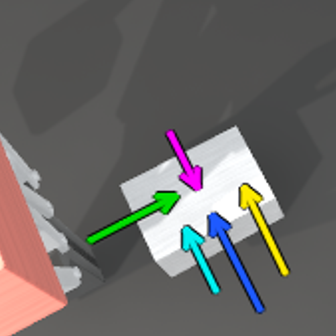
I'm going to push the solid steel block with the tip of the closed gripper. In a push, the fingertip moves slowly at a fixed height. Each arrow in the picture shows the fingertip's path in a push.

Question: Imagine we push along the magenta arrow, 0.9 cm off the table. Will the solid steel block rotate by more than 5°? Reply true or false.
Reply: false
